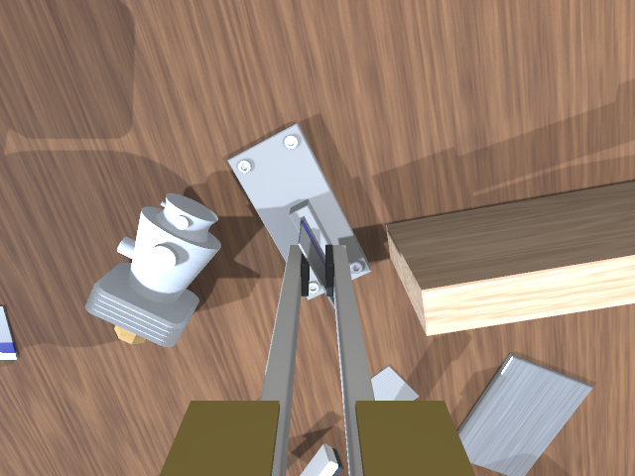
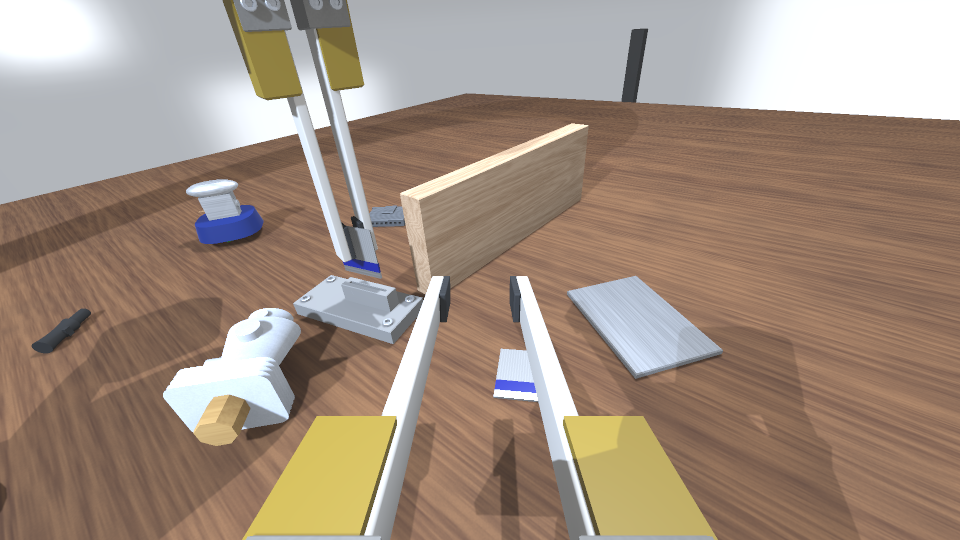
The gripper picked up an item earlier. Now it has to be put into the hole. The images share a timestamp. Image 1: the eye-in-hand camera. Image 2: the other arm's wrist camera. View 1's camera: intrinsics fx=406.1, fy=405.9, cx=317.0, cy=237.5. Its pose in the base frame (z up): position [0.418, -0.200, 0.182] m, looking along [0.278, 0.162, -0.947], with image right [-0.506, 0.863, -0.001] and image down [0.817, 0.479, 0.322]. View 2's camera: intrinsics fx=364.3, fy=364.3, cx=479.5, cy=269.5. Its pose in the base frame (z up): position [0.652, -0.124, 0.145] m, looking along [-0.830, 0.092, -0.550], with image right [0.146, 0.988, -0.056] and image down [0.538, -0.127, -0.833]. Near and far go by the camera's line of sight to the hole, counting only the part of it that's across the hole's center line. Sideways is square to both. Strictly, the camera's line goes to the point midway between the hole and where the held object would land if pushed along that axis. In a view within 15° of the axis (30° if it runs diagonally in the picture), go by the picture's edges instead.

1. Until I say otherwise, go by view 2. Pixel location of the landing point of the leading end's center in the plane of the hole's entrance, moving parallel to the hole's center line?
(366, 283)

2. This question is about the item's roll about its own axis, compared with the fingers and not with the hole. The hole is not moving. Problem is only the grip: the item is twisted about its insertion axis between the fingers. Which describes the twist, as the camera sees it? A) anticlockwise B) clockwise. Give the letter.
A

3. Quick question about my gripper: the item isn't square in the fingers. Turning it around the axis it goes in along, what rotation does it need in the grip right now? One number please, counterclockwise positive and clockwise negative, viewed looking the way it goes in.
-27.0°

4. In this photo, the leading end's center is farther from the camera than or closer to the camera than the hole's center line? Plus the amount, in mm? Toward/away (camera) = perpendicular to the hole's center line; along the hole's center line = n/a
farther, 2.4 mm

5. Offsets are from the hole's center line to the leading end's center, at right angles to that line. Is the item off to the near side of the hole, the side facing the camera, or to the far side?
far

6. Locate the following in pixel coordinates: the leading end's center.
(363, 273)

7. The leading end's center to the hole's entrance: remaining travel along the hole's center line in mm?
7.2 mm

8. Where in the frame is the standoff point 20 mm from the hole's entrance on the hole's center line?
(359, 257)

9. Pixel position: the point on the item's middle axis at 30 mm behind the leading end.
(350, 228)

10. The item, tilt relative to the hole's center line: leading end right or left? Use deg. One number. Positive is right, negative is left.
0.0

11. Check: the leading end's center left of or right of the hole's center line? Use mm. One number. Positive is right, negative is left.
-0.5

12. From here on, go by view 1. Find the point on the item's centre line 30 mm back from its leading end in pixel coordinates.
(317, 275)

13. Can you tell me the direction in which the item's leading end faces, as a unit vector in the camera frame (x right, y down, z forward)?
[0.00, -0.32, 0.95]

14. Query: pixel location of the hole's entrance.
(316, 244)

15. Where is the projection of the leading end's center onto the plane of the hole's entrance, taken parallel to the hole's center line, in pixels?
(317, 239)

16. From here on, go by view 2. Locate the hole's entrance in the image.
(367, 285)

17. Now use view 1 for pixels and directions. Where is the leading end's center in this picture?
(317, 245)

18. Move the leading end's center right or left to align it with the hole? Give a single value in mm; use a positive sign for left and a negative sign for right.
0.2

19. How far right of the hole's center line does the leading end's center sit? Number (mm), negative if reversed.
0.2
